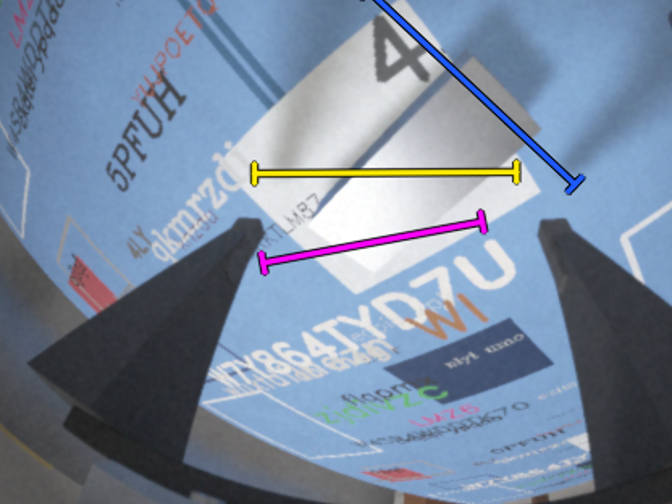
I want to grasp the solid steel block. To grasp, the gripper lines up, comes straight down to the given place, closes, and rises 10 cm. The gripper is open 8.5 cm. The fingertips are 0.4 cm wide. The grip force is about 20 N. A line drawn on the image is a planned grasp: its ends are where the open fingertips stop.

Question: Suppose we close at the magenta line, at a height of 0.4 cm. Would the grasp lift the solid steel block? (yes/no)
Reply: no
